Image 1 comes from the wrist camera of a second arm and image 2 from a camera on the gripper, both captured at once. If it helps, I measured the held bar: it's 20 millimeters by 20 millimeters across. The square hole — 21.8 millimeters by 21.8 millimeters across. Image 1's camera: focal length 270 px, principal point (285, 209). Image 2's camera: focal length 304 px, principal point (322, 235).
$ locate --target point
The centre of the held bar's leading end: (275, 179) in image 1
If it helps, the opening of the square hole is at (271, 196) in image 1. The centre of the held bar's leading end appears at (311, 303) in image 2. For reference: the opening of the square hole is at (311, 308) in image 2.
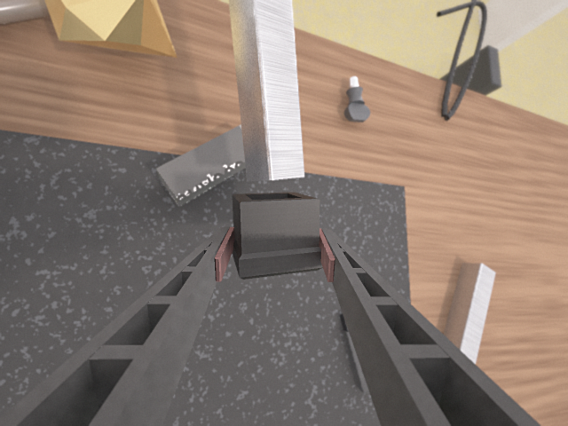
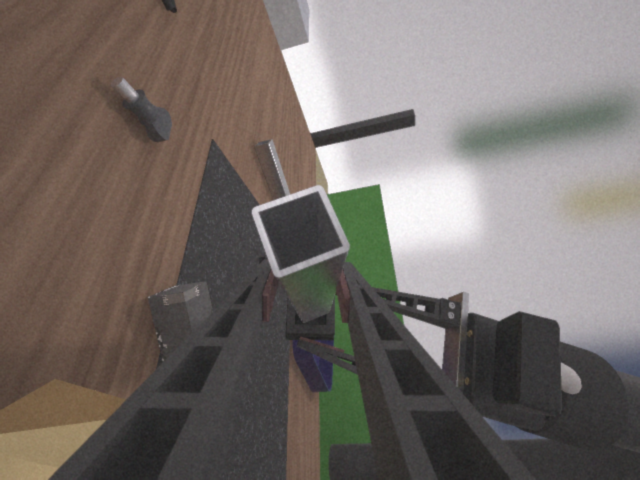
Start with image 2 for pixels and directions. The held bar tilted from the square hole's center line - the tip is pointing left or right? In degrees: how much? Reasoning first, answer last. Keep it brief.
Tip at (311, 303)
50 mm back along its center line: (309, 290)
If it were straight, that would be at (313, 284)
The difference has a component of 4.0 px left
At about 1.88 px/mm, that's 4.0 / 1.88 = 2.1 mm
Its tail end leans asin(2.1 / 50) = 2° that way, so its tip points right
Answer: 2° right

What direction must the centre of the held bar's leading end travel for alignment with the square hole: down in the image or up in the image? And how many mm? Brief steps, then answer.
Tip at (311, 303), square hole at (311, 308)
Gap along the axis ≈ 7.9 mm
Pushed straight in, it lands at (311, 306)
Its miss has a component of 2.6 px up in the image
Scale that way ≈ 1.43 px/mm
Offset = 2.6 / 1.43 = 1.8 mm
Answer: 1.8 mm down

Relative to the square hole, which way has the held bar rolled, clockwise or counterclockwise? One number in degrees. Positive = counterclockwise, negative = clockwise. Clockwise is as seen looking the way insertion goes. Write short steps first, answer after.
Across its tip, its midline runs from (297, 309) to (324, 298)
Matched to the square hole, that would run from (296, 303) to (325, 304)
So it's rolled about 23° counterclockwise
Answer: 23

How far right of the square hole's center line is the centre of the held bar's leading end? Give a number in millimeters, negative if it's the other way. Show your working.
Tip at (311, 303), square hole at (311, 308)
Gap along the axis ≈ 7.9 mm
Pushed straight in, it lands at (311, 306)
Its miss has a component of 0.1 px left
Scale that way ≈ 1.42 px/mm
Offset = 0.1 / 1.42 = 0.1 mm
Answer: -0.1

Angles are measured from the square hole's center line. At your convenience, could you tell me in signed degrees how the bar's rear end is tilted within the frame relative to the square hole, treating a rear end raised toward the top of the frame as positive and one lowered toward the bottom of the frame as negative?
-4°

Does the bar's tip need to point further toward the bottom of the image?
Yes

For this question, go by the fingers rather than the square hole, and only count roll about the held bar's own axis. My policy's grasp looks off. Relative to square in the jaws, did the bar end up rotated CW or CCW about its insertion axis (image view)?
CCW

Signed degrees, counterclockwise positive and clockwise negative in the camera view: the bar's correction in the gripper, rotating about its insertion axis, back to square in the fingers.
-23°
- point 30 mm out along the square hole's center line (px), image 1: (270, 129)
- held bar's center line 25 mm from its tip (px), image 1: (270, 123)
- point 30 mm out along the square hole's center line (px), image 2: (312, 299)
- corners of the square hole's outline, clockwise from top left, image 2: (296, 293), (326, 293), (326, 325), (294, 324)
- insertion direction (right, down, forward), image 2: [-0.05, 0.41, 0.91]
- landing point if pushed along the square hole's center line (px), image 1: (275, 196)
